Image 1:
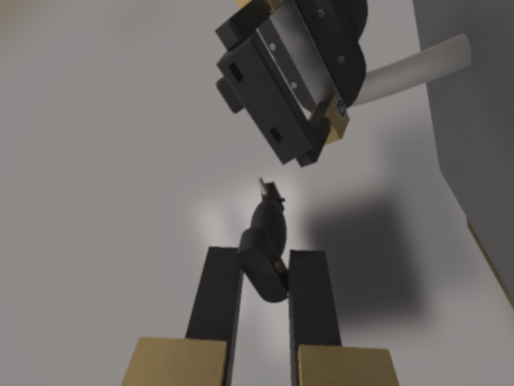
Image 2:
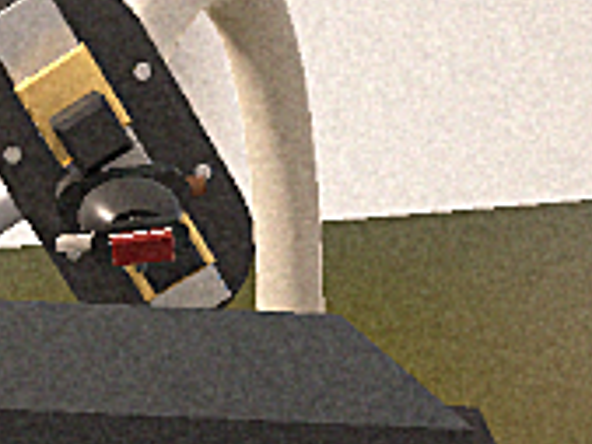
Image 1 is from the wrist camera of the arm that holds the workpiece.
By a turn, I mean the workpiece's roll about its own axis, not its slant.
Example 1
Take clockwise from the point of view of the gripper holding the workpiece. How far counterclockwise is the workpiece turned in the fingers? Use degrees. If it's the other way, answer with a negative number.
26
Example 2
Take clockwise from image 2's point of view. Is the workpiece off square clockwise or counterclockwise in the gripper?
Clockwise
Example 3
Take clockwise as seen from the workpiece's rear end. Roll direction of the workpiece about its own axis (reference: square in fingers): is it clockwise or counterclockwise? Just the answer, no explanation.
Counterclockwise
